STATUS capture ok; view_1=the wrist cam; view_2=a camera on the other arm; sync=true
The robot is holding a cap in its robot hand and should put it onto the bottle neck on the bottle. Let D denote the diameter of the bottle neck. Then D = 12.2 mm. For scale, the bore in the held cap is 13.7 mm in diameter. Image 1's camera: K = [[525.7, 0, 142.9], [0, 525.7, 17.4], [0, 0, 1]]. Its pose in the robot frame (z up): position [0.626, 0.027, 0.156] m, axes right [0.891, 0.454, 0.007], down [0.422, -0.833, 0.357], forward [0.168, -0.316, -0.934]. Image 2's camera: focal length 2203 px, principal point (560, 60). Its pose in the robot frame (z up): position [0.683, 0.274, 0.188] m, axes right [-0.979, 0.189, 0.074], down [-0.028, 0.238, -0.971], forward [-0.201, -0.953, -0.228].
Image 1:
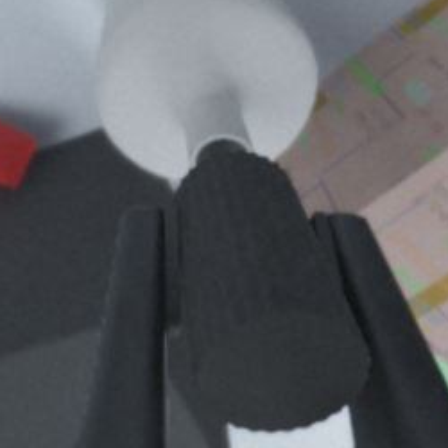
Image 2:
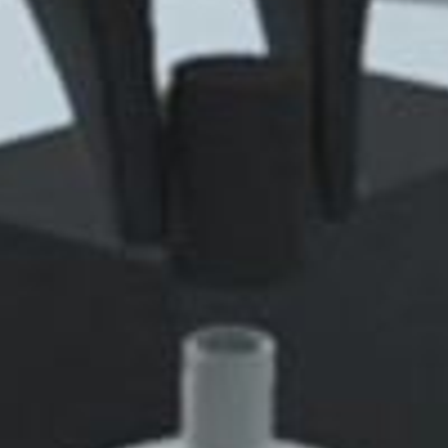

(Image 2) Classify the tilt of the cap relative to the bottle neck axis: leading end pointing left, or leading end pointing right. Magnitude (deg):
1° right

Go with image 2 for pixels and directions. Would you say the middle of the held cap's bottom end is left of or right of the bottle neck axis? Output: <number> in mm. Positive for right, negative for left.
0.4

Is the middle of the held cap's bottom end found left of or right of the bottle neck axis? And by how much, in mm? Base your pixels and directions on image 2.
0.4 mm right

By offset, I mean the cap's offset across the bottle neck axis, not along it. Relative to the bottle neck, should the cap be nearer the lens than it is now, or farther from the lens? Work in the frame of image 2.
Farther

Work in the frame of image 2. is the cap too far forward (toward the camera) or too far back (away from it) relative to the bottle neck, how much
too far forward, 0.7 mm

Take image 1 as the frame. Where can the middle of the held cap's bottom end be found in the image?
(233, 201)

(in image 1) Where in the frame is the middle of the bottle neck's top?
(222, 161)

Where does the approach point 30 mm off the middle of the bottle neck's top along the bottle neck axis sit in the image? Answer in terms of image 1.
(257, 306)

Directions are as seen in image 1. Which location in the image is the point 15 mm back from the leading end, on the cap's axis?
(255, 278)

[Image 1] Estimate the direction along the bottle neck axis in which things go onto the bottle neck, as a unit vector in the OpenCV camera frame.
[-0.01, -0.36, 0.93]

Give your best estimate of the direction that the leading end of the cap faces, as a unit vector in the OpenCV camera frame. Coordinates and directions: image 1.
[-0.03, -0.36, 0.93]

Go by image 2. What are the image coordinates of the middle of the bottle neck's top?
(230, 343)

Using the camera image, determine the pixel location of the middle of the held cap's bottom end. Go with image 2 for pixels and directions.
(236, 266)

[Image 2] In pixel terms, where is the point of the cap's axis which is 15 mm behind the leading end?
(238, 162)

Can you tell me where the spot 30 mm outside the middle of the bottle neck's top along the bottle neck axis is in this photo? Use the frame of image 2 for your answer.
(238, 135)

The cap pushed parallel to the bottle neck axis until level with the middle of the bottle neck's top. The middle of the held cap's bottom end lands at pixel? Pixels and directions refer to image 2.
(233, 345)

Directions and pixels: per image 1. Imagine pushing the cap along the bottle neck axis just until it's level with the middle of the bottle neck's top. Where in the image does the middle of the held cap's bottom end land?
(222, 157)
